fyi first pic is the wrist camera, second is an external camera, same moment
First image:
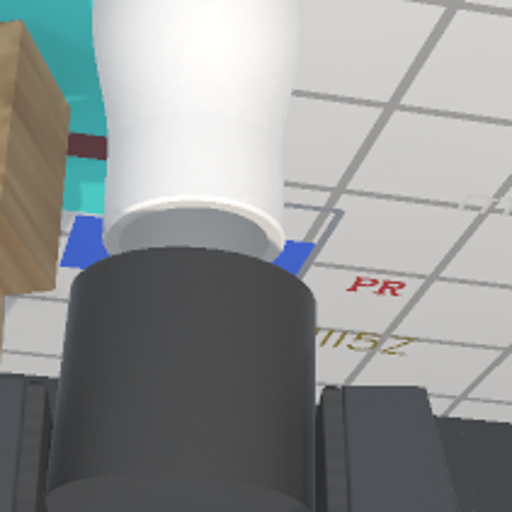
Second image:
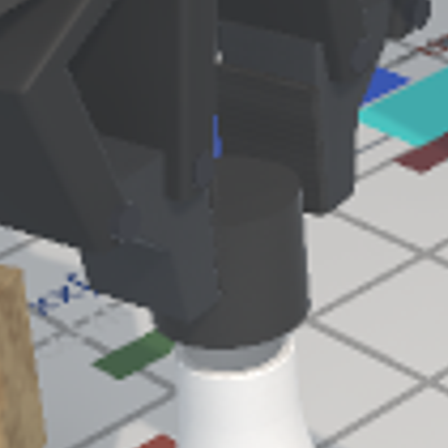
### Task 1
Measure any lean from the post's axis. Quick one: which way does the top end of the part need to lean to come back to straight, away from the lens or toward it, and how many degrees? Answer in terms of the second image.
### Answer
Toward the lens, 3.4°

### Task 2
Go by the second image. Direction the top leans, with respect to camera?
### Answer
Away from the camera.

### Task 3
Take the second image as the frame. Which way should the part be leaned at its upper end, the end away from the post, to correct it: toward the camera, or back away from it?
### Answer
Toward the camera
